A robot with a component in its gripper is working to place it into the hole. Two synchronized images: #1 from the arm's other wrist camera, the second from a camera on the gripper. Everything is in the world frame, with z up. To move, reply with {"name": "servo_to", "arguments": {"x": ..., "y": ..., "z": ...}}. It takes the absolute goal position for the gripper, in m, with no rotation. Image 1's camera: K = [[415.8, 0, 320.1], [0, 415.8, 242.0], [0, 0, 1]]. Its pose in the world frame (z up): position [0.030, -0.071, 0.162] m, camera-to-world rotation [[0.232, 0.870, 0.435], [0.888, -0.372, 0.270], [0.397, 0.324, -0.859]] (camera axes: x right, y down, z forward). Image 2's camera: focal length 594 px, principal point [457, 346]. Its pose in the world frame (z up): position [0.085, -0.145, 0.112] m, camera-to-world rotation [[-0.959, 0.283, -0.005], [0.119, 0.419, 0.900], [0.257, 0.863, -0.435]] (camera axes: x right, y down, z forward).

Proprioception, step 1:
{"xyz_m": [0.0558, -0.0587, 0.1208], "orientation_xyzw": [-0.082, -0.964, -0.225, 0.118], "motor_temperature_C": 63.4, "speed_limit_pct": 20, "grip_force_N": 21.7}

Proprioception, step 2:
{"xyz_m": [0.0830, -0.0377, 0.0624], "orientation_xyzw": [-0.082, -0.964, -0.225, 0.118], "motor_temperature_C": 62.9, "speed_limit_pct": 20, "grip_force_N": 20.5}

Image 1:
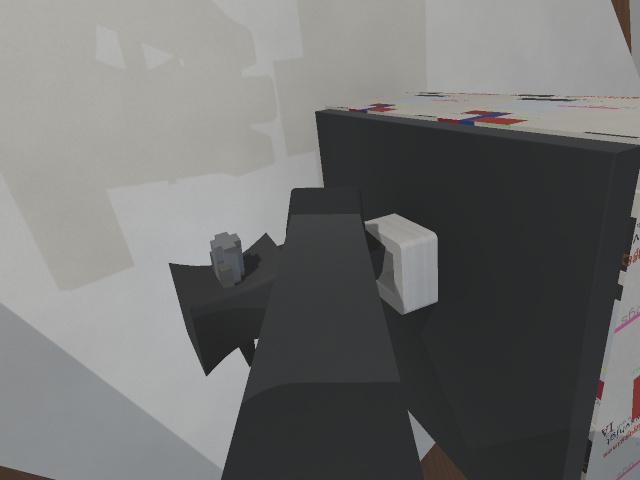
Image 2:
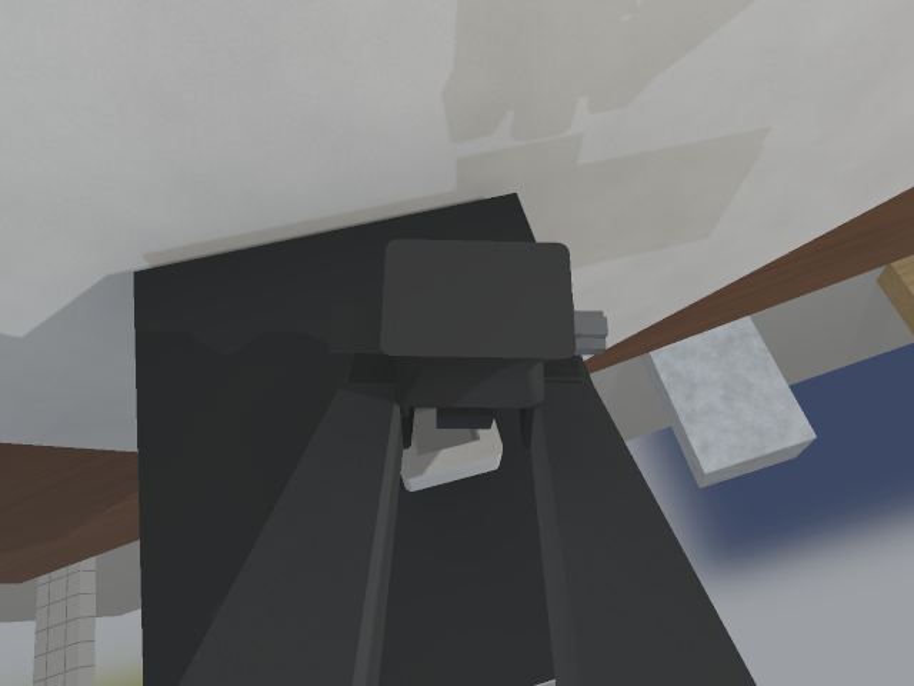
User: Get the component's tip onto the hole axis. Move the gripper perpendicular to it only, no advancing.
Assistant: {"name": "servo_to", "arguments": {"x": 0.0881, "y": -0.0383, "z": 0.0634}}
